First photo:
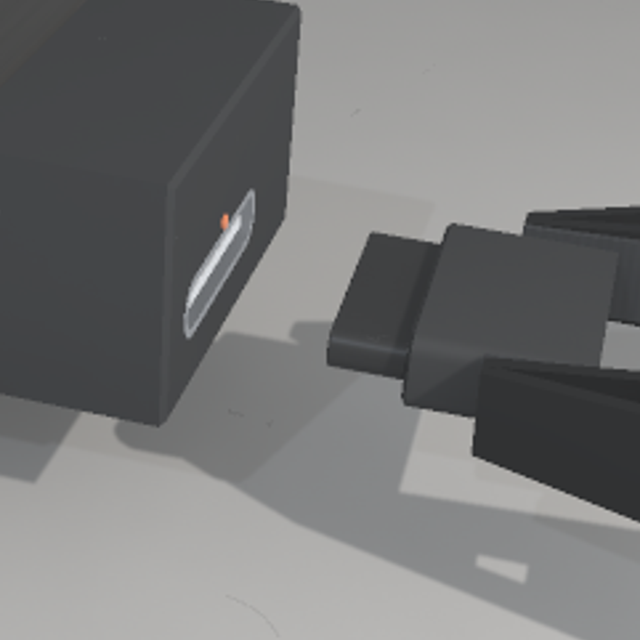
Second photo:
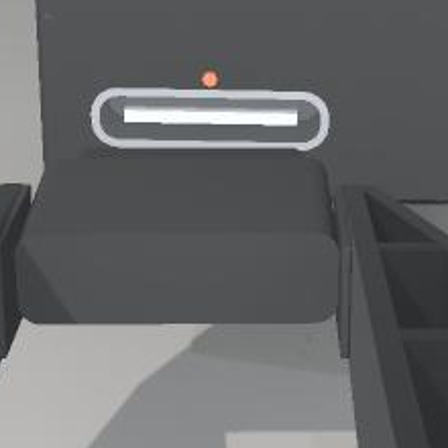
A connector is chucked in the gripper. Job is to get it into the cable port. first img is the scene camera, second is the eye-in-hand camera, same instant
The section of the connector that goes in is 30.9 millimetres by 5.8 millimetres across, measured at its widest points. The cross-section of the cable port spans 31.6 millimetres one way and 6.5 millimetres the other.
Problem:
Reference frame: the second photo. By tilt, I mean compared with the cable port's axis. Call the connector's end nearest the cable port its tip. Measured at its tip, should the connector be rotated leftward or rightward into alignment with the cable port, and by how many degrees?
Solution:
Rightward, 2°
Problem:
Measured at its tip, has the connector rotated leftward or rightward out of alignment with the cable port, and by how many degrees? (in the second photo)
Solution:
Leftward, 2°
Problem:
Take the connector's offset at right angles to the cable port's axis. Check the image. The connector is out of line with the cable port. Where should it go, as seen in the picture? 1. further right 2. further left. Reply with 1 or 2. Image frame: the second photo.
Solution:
1
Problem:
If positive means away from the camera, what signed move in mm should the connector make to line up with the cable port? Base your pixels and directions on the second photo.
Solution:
-1 mm
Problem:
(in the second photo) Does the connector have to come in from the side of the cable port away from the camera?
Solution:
Yes
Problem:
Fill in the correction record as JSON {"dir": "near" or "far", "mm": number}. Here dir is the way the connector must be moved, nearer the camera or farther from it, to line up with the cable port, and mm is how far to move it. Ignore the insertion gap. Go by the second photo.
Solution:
{"dir": "near", "mm": 1}
